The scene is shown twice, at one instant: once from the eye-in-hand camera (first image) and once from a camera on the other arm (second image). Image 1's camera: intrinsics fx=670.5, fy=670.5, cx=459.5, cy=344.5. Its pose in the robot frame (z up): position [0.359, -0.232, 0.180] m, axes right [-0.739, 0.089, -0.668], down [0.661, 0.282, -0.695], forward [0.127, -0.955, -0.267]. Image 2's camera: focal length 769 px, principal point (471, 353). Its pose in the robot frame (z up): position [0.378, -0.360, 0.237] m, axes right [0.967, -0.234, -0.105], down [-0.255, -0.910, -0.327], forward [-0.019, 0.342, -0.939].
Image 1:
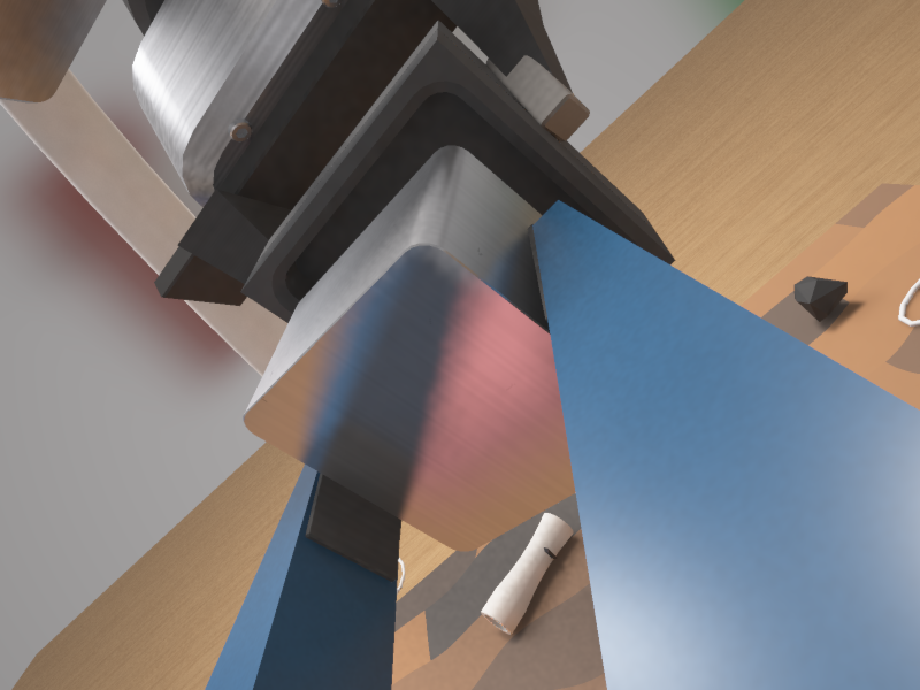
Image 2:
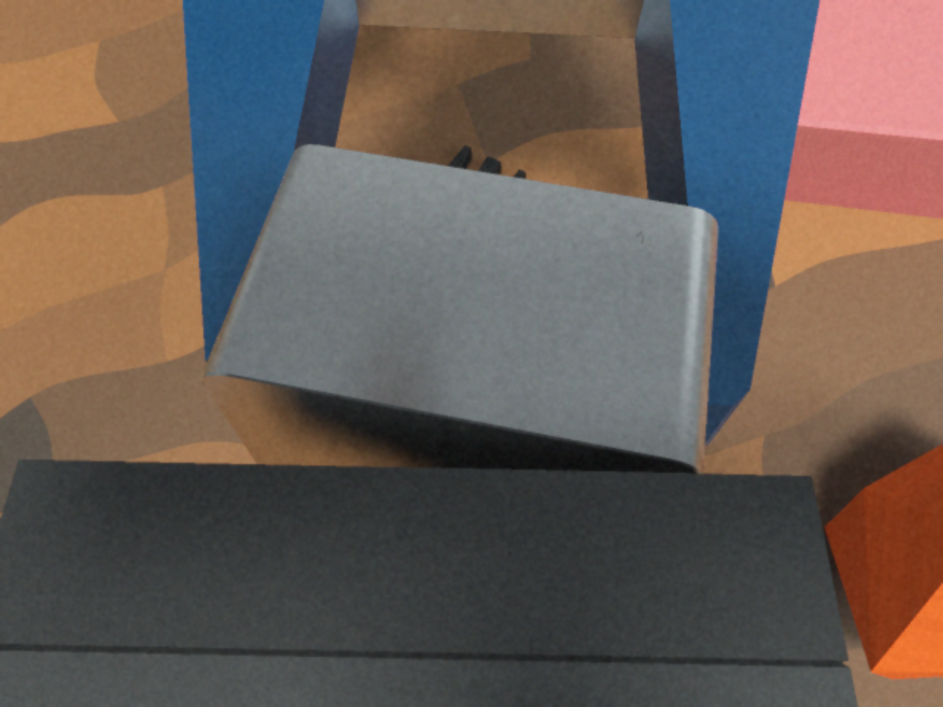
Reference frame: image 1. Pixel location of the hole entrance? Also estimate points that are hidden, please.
(456, 276)

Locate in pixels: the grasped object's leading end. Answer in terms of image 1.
(466, 313)

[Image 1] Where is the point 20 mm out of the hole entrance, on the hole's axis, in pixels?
(458, 334)

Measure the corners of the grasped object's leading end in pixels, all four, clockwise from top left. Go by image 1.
(450, 135), (656, 314), (477, 439), (288, 313)

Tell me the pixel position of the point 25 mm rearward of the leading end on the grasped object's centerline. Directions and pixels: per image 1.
(449, 417)

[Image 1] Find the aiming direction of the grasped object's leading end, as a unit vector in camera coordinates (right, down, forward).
[0.10, -0.64, 0.76]

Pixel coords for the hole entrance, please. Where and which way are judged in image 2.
(429, 560)

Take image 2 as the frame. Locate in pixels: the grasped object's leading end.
(447, 497)

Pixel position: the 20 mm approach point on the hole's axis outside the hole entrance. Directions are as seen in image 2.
(437, 385)

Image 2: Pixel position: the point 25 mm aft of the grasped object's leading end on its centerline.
(489, 309)

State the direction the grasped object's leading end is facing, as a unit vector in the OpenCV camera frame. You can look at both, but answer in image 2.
[-0.20, 0.86, -0.46]

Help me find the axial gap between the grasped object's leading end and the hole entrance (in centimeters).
0.77 cm

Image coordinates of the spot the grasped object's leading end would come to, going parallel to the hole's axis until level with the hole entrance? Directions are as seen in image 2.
(445, 568)

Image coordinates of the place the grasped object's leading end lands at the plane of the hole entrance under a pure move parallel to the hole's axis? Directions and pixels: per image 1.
(464, 292)

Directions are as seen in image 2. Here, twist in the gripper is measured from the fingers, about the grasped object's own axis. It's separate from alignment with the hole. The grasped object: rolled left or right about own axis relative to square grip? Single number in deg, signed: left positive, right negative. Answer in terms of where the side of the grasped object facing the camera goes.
0

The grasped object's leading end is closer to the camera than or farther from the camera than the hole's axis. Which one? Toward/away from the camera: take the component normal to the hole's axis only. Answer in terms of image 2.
Farther

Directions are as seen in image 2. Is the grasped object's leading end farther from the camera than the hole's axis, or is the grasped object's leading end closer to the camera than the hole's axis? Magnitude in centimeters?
Farther, 0.33 cm

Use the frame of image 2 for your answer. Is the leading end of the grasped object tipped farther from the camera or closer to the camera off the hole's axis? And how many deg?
Farther, 1°

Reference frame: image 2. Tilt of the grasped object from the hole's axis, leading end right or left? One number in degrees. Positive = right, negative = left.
-10

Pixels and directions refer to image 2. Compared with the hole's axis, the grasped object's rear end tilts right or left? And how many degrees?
Right, 10°
